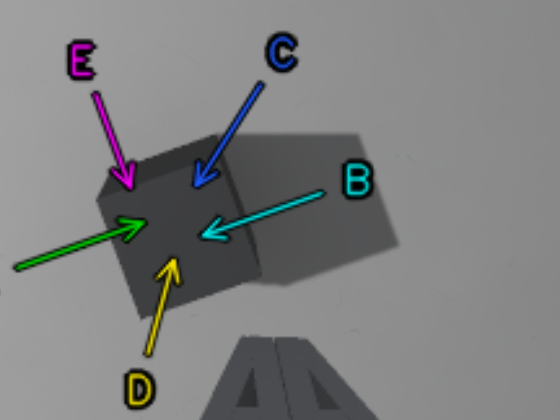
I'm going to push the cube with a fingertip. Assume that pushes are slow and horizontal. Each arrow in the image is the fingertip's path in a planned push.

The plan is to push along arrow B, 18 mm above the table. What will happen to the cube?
It slides, and turns clockwise by about 25° (seen from above).
